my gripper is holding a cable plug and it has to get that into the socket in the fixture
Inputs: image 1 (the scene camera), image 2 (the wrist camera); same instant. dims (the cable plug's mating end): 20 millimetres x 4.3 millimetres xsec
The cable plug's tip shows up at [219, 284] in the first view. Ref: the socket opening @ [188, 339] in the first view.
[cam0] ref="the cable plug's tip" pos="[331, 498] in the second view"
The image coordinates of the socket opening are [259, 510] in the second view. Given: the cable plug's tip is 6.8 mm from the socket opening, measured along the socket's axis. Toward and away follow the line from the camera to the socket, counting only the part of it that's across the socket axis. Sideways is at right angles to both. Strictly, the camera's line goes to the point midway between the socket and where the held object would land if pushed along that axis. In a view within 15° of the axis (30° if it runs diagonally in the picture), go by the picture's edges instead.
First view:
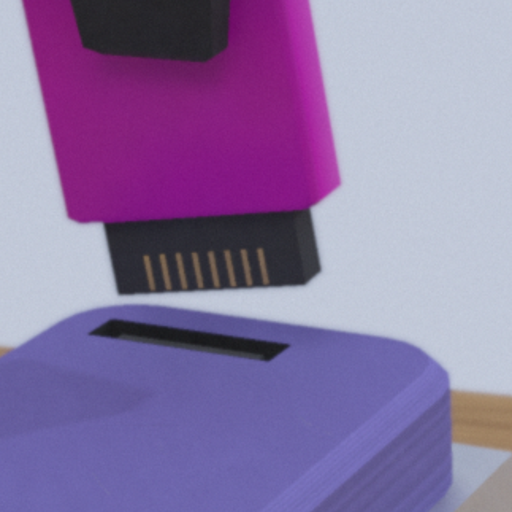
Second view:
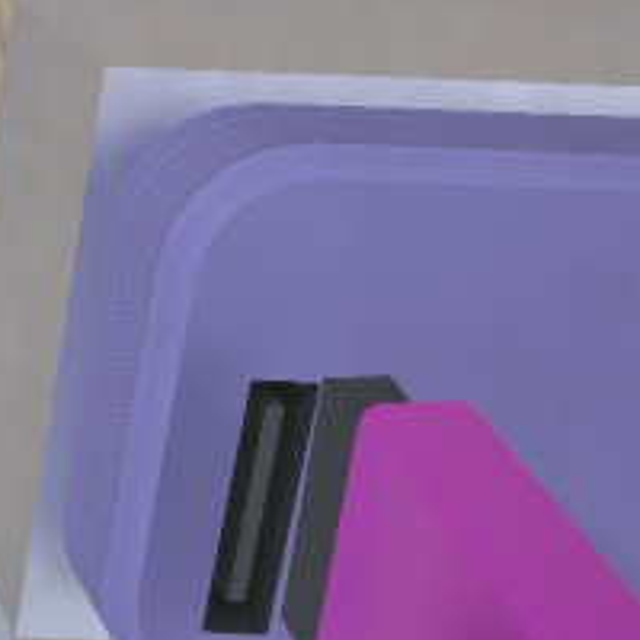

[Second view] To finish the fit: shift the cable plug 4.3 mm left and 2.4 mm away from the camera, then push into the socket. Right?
No. Swing the cable plug's rear end 5° right and 6° toward the camera, pivoting on its tip. Roll it 6° clockwise, as seen from its rear end. Then make that move, and slide it straight in.
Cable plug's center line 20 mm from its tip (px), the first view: [180, 82]
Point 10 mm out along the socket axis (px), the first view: [181, 243]
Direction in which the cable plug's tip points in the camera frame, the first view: [0.16, 0.94, 0.29]
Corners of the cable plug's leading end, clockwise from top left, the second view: [321, 376], [388, 373], [341, 612], [278, 614]
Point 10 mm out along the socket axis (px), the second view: [317, 583]
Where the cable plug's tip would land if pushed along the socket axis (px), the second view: [291, 453]
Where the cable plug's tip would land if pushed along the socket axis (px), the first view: [223, 350]
